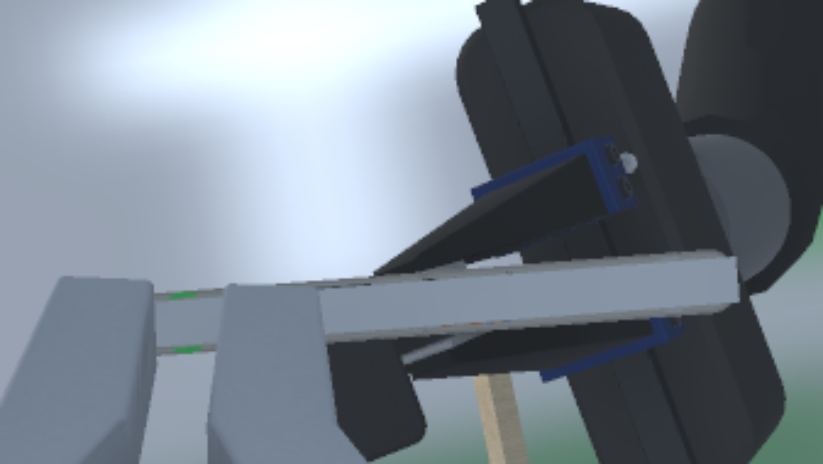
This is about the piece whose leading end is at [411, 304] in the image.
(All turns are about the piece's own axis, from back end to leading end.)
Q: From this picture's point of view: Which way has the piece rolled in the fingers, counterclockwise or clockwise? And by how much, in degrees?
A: 16° clockwise
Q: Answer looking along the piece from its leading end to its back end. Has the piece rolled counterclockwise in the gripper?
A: no
